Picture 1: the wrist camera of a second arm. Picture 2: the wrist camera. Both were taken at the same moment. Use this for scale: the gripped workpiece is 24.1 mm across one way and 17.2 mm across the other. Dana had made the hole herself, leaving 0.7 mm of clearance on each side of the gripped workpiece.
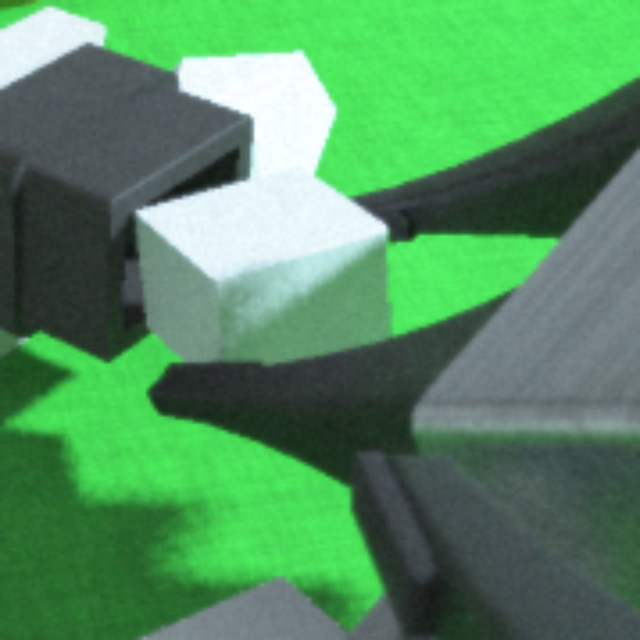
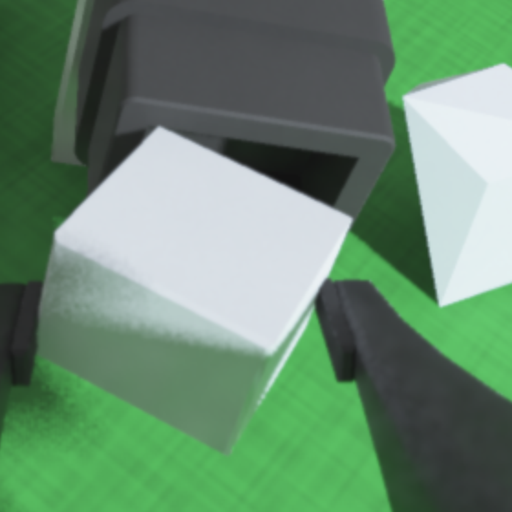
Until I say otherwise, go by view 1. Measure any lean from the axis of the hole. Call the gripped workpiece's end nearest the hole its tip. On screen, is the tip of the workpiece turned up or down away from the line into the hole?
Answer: up
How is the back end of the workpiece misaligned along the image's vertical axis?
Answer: Tilted down
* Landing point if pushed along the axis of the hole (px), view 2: x=232, y=181
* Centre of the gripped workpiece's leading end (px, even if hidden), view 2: x=235, y=226
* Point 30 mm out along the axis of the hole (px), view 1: x=368, y=315
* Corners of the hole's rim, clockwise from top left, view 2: x=147, y=125, x=359, y=157, x=309, y=252, x=116, y=227
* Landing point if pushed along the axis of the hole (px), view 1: x=179, y=228
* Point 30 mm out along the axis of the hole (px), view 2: x=248, y=408
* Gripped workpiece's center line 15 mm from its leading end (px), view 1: x=271, y=286
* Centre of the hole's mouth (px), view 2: x=234, y=193
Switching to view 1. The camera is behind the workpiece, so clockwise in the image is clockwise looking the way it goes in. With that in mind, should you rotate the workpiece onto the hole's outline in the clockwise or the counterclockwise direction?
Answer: Rotate it in the clockwise direction.
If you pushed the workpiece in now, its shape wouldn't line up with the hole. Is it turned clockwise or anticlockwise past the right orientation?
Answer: It's turned anticlockwise past it.
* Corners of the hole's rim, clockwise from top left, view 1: x=126, y=216, x=239, y=145, x=231, y=259, x=122, y=334
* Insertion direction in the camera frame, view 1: [-0.75, -0.37, 0.54]
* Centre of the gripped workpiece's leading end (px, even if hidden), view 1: x=221, y=245
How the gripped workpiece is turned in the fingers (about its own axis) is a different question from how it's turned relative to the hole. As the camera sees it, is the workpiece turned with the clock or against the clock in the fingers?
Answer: with
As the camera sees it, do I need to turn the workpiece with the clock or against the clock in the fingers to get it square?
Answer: against
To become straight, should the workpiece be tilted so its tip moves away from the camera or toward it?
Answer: It should be tilted so its tip moves toward the camera.
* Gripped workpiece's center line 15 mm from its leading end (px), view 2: x=182, y=297
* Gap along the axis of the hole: 7.0 mm
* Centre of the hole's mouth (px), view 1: x=181, y=238
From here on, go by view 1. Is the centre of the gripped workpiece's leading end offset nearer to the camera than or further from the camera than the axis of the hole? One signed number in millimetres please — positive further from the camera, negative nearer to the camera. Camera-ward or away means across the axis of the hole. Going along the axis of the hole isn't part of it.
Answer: -1.8
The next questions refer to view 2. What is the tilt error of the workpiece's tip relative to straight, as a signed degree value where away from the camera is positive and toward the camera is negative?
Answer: +19°
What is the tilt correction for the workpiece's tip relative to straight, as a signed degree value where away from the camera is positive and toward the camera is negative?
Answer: -19°
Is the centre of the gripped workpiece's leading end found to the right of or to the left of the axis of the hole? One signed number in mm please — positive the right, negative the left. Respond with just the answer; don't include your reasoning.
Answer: -0.1
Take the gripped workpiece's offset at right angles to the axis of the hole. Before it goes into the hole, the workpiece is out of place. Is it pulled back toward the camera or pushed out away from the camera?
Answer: Pulled back
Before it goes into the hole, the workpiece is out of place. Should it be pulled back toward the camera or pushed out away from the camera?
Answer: Pushed out
